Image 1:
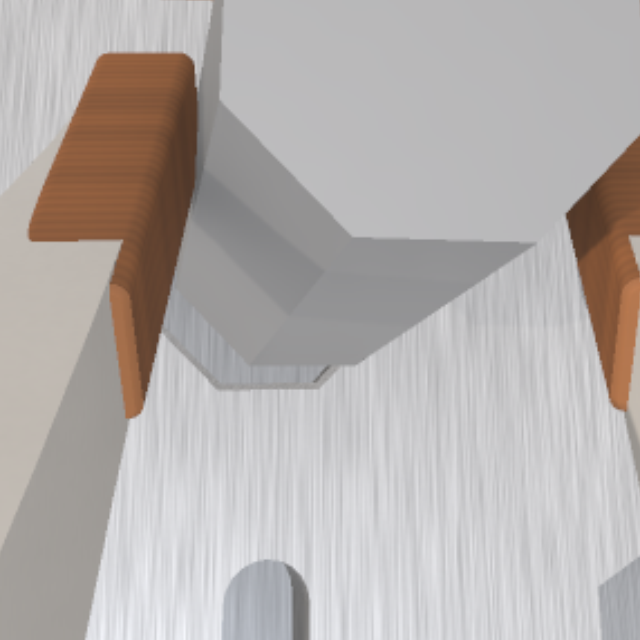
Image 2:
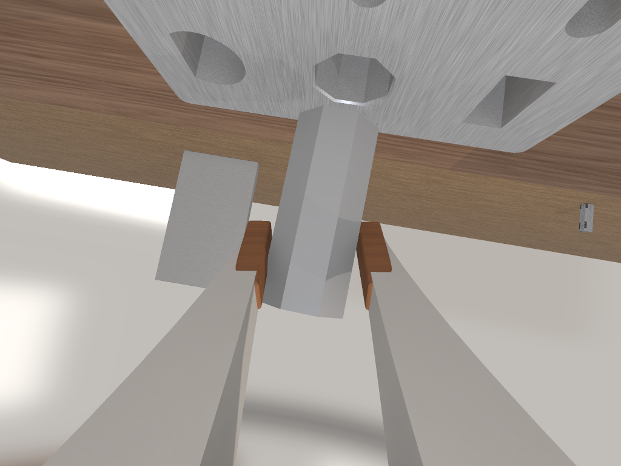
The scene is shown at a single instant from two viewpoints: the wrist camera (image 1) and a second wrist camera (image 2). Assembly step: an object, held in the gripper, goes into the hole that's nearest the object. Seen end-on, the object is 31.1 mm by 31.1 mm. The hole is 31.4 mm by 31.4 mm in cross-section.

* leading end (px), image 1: (303, 240)
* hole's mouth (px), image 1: (270, 268)
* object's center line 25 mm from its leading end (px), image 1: (335, 190)
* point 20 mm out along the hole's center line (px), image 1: (281, 240)
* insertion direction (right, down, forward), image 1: [-0.19, 0.32, 0.93]
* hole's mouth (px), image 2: (352, 82)
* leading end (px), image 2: (338, 127)
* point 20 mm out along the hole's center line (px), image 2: (344, 128)
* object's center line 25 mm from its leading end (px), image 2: (325, 187)
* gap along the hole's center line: 20.0 mm
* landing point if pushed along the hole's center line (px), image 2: (345, 82)
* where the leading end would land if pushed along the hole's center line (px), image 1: (290, 267)
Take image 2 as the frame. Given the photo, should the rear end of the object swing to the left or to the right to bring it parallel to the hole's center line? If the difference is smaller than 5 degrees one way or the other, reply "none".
none
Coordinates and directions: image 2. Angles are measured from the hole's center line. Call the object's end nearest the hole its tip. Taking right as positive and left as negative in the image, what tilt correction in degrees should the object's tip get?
-2°
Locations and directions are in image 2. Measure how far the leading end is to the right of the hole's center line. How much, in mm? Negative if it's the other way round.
-2.8
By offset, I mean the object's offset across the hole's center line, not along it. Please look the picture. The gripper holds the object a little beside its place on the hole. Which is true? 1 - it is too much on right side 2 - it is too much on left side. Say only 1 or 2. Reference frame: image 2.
2
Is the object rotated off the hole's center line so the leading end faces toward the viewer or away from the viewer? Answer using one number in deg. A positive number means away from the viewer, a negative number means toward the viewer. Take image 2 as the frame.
-1
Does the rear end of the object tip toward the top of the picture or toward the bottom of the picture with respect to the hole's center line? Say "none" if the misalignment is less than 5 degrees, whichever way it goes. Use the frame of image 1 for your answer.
none
